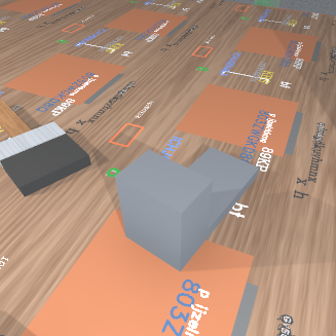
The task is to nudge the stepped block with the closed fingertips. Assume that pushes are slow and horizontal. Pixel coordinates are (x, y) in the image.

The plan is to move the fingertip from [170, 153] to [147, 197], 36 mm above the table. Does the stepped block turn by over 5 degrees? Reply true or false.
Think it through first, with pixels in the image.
In the image, it goes mostly down.
The center of mass is at [181, 202]. Projected to the push's height, it's at [181, 190].
The push's line passes left of the center of mass.
Pushing down, left of the center of mass, turns it counterclockwise.
Answer: true
